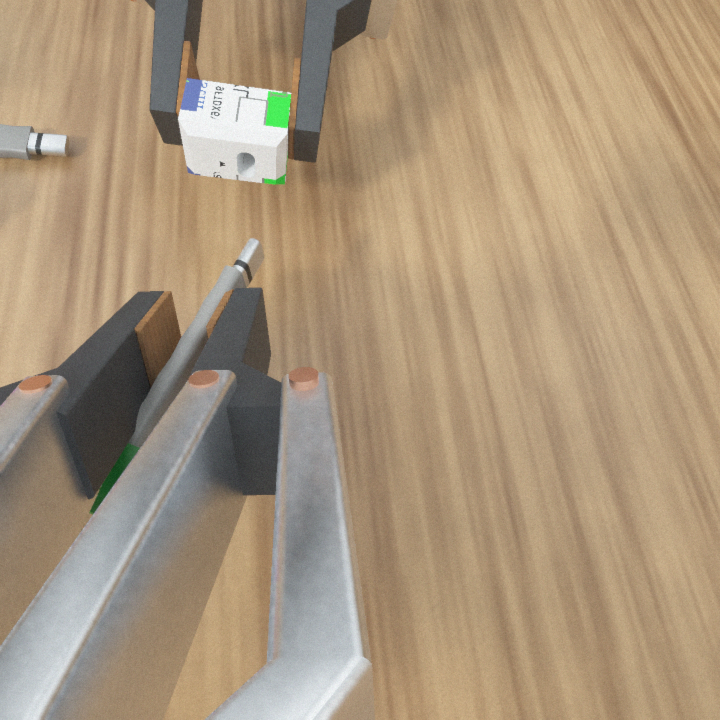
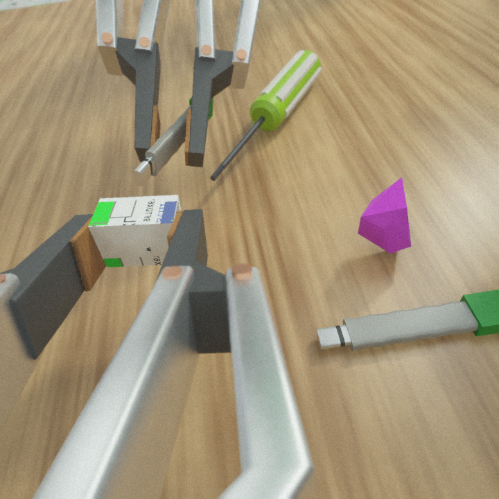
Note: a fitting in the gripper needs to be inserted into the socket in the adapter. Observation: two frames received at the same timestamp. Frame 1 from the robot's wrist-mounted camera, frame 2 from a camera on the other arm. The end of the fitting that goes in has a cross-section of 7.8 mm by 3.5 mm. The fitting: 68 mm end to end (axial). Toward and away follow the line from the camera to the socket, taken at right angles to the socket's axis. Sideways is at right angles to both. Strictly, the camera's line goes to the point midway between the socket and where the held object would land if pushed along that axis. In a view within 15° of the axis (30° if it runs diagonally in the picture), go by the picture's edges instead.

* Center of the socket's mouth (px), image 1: (246, 165)
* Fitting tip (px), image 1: (256, 248)
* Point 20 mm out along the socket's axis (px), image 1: (237, 229)
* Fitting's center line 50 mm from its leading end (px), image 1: (148, 432)
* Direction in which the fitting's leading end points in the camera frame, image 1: [0.36, -0.83, 0.43]
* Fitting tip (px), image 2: (138, 178)
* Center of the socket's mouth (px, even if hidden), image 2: (138, 216)
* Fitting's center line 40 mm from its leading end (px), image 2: (182, 128)
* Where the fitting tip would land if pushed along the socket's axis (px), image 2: (125, 218)
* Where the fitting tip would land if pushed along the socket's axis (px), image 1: (266, 170)
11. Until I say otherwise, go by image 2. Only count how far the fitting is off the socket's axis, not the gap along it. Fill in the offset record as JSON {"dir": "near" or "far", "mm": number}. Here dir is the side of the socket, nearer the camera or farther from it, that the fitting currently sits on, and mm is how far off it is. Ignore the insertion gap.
{"dir": "far", "mm": 3}
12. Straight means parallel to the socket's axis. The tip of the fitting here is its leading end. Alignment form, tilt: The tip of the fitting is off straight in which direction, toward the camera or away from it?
The tip is off straight by 9.7° away from the camera.
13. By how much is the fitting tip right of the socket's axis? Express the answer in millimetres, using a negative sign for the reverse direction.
-4
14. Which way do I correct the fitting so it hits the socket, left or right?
right
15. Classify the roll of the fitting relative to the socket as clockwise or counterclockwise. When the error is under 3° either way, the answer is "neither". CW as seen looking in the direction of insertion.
Counterclockwise
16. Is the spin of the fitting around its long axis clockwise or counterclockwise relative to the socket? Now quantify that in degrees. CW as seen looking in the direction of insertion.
Counterclockwise, 8.8°
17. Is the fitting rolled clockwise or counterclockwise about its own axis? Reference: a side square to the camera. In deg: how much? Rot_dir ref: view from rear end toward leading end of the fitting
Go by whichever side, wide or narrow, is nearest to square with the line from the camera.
Clockwise, 35.9°
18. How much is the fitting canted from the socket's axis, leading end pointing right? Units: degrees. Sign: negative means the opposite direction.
-17.5
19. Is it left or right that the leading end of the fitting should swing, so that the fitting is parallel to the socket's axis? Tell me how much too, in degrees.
Right, 17.5°
